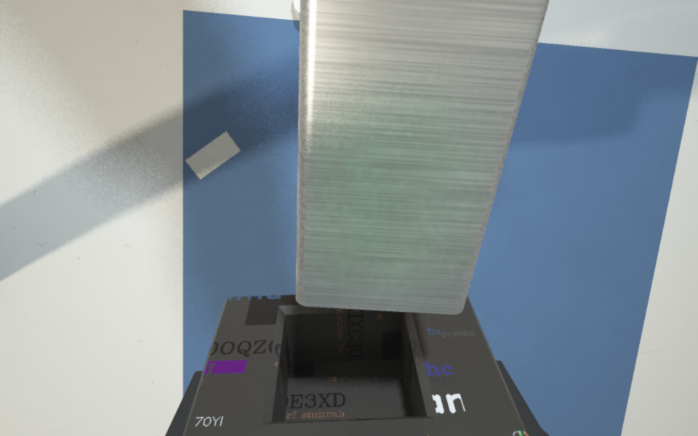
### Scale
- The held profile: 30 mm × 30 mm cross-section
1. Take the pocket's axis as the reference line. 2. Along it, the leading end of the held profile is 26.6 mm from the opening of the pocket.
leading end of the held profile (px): (375, 258)
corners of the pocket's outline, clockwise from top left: (284, 309), (403, 305), (427, 410), (270, 416)
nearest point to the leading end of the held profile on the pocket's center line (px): (344, 259)
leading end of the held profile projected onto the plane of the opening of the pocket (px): (373, 352)

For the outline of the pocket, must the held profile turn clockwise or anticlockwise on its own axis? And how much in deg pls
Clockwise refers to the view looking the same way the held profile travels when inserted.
2° anticlockwise

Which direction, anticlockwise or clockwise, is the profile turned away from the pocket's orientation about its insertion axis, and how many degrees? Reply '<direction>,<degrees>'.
clockwise,2

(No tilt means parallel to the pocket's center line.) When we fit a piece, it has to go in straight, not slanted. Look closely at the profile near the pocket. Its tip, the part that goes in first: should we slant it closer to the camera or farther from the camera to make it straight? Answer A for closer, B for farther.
A

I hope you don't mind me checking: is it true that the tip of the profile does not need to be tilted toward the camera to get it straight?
No

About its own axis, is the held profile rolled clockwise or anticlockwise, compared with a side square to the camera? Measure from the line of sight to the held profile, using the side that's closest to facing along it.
anticlockwise

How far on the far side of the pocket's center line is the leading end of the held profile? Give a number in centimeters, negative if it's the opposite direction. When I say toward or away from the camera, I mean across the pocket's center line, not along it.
+0.04
